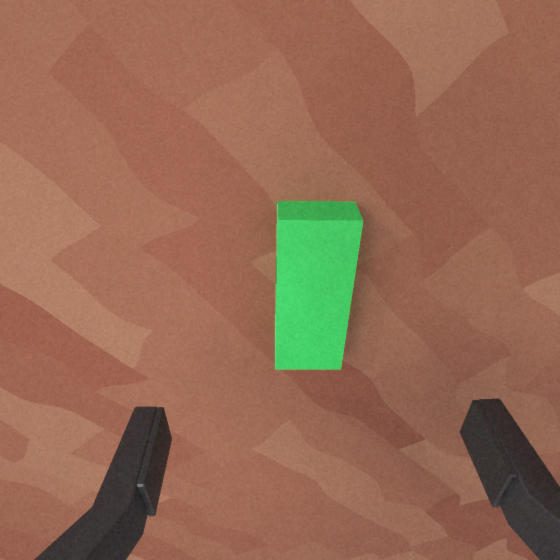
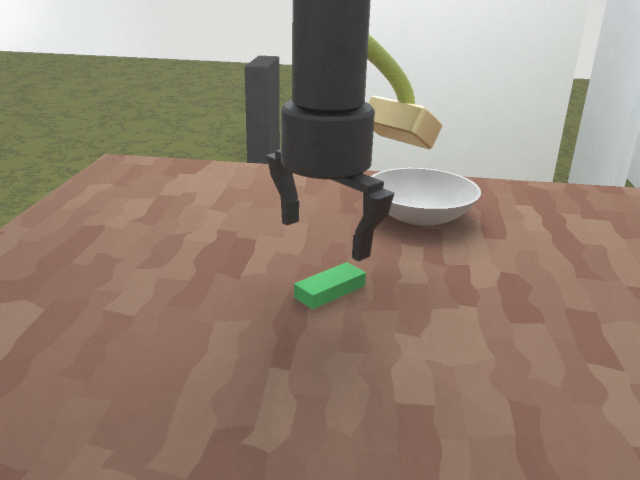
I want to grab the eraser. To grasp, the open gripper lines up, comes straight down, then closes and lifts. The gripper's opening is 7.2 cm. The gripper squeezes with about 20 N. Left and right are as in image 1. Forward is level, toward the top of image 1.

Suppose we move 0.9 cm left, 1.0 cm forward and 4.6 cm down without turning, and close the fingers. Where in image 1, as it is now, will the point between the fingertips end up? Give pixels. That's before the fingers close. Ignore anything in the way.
(276, 277)

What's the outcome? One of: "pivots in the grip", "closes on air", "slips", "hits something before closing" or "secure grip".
secure grip

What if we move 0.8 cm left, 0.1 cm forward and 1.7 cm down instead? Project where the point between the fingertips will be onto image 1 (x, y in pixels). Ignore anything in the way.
(280, 365)

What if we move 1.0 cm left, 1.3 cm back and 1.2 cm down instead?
(274, 411)

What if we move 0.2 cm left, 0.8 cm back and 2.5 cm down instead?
(303, 364)

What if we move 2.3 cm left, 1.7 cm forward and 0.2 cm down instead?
(217, 364)

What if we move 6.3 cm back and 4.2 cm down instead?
(299, 426)

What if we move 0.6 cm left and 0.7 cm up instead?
(293, 443)

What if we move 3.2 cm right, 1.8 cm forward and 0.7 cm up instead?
(484, 393)
